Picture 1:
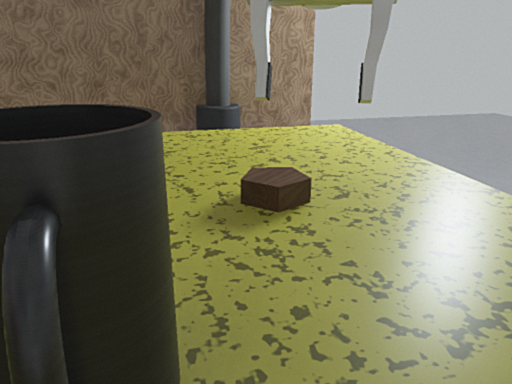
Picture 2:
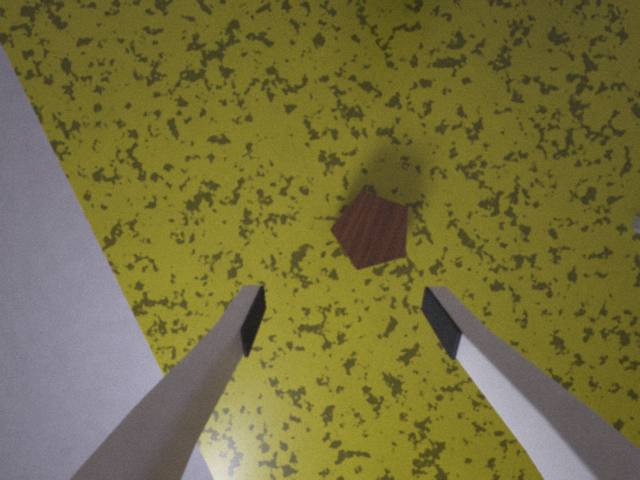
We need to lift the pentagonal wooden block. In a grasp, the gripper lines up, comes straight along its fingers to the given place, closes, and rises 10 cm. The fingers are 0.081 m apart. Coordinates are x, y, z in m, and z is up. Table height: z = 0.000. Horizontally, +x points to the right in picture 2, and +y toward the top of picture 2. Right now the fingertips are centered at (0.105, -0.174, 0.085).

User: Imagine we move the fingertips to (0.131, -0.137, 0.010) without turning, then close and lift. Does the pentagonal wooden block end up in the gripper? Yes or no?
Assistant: Yes

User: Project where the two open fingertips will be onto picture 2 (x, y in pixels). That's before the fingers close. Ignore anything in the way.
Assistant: (318, 230) and (416, 231)

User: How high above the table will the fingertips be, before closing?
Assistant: 0.010 m
